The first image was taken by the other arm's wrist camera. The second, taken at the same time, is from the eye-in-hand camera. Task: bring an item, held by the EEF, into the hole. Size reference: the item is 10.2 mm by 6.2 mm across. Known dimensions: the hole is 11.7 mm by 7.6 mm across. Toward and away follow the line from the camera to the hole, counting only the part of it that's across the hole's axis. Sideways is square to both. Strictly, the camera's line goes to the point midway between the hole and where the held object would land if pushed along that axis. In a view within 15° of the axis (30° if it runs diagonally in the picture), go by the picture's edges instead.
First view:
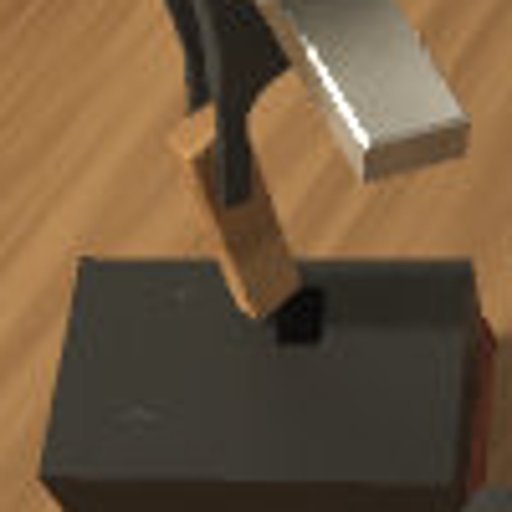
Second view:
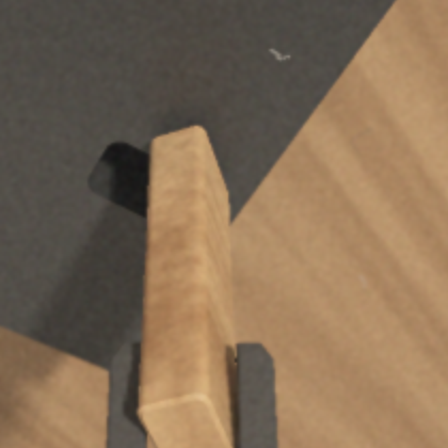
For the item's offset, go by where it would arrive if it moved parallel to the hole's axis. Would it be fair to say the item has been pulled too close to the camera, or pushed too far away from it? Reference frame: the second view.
pulled
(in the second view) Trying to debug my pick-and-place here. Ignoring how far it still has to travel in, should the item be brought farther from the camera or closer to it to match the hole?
Farther
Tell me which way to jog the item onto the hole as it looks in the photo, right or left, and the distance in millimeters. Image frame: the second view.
Left, 5 millimeters
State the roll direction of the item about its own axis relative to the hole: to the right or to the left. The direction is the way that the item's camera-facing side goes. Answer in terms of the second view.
Right
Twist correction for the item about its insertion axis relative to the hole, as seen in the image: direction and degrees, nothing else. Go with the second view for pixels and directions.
counterclockwise 41°
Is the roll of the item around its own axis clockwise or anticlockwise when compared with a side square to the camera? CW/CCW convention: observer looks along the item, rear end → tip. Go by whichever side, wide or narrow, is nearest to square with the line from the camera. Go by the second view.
Anticlockwise
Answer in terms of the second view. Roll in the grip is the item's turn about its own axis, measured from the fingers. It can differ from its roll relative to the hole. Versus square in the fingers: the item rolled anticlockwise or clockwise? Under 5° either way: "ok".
Anticlockwise
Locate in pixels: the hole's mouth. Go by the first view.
[301, 315]
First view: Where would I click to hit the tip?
[269, 294]
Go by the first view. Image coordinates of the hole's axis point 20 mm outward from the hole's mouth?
[275, 242]
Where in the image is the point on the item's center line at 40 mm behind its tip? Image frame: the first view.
[206, 132]
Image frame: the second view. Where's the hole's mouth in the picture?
[143, 185]
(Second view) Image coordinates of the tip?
[190, 169]
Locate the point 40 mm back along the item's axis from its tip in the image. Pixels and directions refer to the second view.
[189, 432]
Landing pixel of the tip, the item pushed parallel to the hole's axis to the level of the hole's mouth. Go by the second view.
[190, 160]
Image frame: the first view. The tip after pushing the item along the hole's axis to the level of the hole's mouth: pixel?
[271, 300]
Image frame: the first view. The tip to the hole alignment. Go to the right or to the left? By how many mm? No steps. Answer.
Right, 4 mm
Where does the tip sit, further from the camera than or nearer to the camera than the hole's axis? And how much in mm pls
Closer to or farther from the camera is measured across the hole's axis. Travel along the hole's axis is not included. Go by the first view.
Further, 5 mm
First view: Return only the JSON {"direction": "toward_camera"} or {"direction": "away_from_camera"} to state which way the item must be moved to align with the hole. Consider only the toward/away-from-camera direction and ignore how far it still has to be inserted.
{"direction": "toward_camera"}
